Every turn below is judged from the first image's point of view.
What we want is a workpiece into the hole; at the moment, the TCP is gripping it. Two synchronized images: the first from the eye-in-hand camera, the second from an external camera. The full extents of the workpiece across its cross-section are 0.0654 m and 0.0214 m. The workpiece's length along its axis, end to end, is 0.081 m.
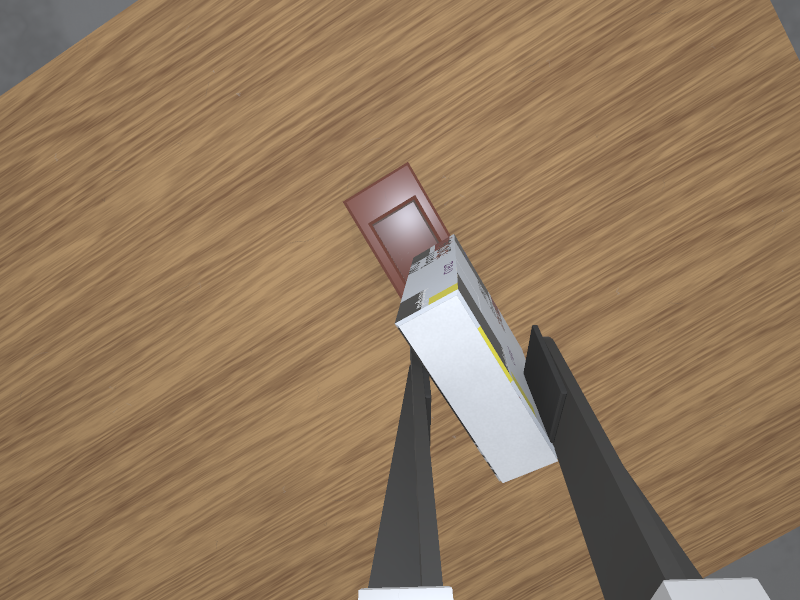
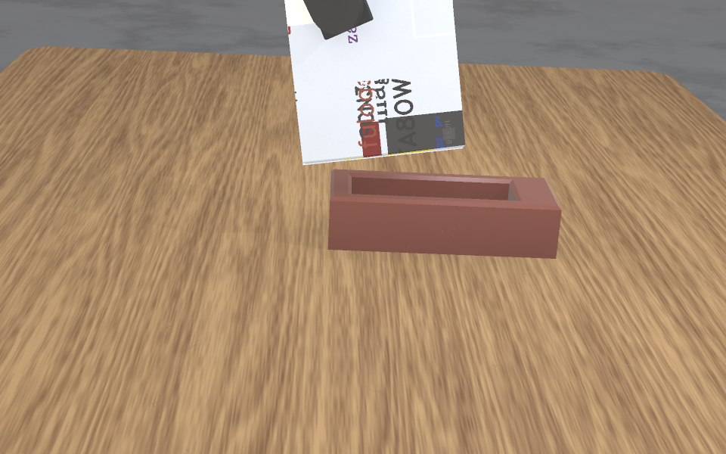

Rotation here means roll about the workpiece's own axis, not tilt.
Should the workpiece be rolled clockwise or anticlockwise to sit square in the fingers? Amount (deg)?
30.5° clockwise
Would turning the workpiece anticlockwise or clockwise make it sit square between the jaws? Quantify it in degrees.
30.5° clockwise
